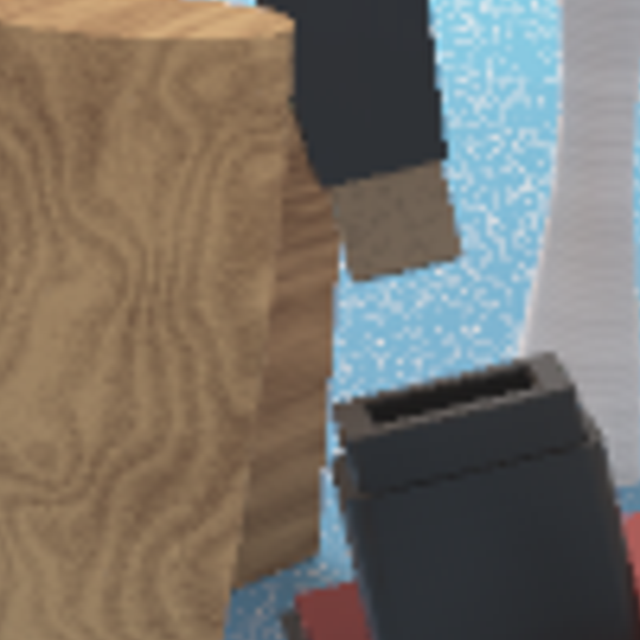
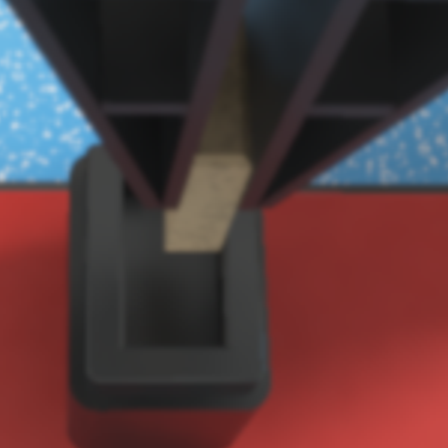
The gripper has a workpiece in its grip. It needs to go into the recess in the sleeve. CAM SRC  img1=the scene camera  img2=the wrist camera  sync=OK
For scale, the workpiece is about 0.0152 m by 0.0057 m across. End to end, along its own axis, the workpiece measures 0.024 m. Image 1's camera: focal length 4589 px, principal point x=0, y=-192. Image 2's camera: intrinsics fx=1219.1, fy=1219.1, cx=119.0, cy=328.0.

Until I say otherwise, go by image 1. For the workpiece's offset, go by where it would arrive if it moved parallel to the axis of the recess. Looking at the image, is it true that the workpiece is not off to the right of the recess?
Yes
